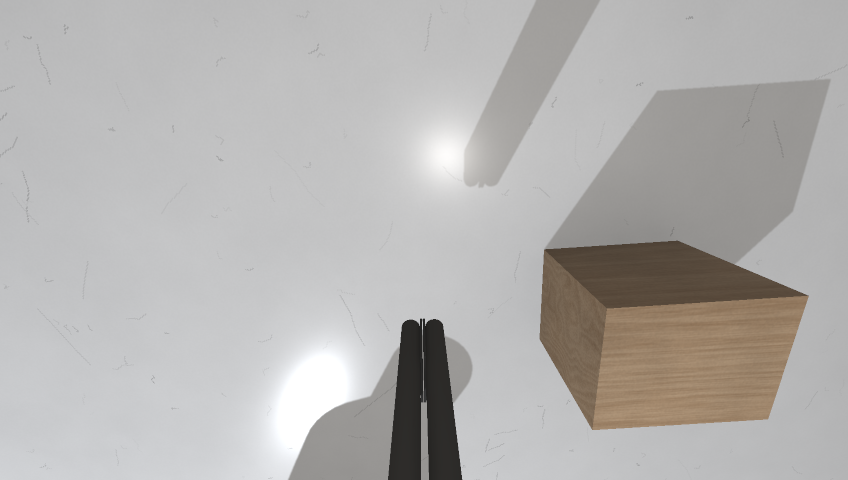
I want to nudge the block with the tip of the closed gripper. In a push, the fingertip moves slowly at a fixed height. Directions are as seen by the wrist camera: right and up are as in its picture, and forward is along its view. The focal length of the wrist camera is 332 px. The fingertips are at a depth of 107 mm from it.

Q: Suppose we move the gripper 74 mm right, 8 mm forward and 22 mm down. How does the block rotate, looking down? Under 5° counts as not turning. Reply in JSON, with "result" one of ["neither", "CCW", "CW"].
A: {"result": "CCW"}

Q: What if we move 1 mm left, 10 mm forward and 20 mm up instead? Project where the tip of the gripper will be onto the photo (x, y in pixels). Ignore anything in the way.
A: (419, 274)

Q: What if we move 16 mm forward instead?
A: (422, 325)
